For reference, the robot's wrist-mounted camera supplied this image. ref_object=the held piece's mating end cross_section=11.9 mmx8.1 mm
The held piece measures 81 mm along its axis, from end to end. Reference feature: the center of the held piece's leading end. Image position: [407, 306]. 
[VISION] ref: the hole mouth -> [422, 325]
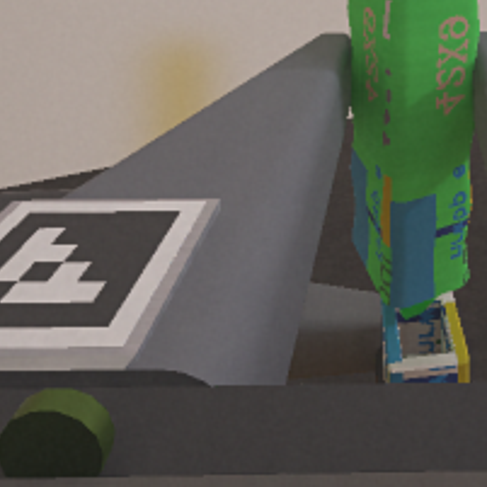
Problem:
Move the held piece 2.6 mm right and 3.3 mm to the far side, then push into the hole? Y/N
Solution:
No. That move goes the wrong way. Tilt the held piece's tail end 5 degrees to the far side, pivoting on its tip. Turn it 18 degrees clockwise, as seen from its tail end. Shift the held piece 2.6 mm right and 3.3 mm to the near side. Then slide it straight in.
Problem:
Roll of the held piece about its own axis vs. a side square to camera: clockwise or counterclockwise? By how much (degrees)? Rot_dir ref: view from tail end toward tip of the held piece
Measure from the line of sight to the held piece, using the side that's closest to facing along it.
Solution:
25 degrees counterclockwise
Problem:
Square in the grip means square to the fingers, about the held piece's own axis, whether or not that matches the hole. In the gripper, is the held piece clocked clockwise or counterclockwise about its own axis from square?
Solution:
Counterclockwise
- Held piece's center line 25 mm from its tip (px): [408, 192]
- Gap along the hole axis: 1.2 mm
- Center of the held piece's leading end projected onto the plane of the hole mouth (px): [407, 312]
